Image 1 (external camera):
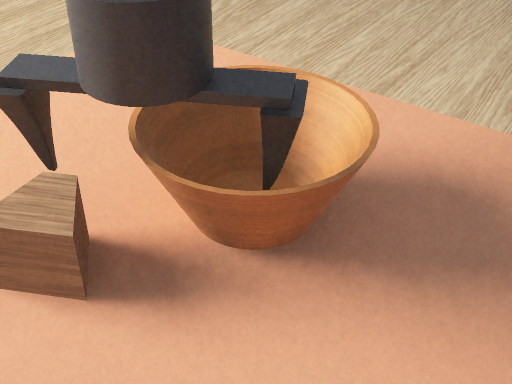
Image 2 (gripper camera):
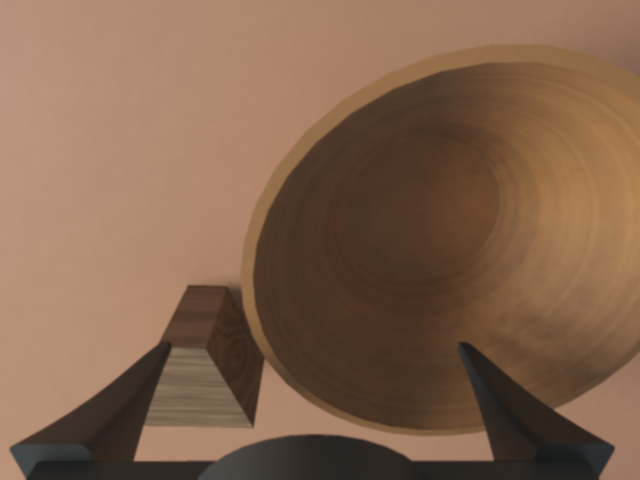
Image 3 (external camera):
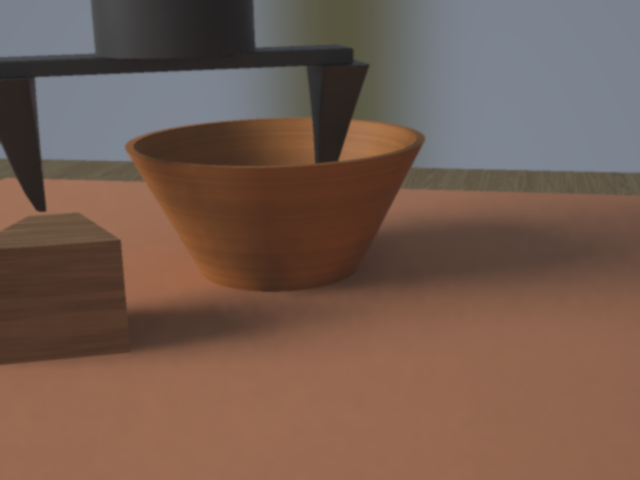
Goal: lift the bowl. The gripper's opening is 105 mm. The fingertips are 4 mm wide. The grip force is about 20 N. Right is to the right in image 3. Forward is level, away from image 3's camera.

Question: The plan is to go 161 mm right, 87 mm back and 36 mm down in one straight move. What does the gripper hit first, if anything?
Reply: The trapezoidal block
